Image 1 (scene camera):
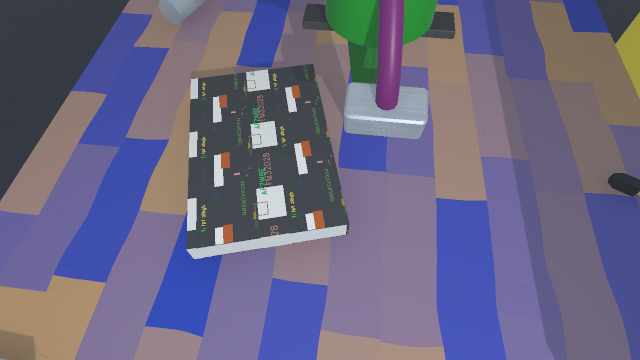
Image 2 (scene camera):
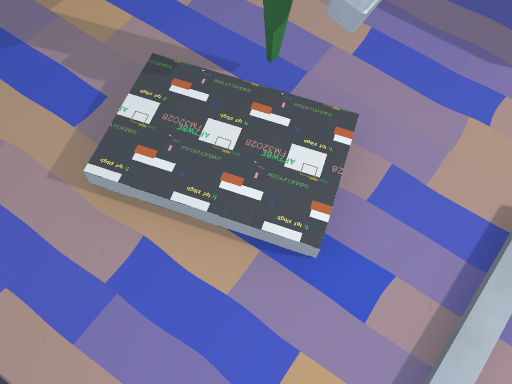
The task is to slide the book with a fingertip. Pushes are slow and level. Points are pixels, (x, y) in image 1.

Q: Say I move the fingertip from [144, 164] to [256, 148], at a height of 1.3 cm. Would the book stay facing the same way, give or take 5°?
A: Yes
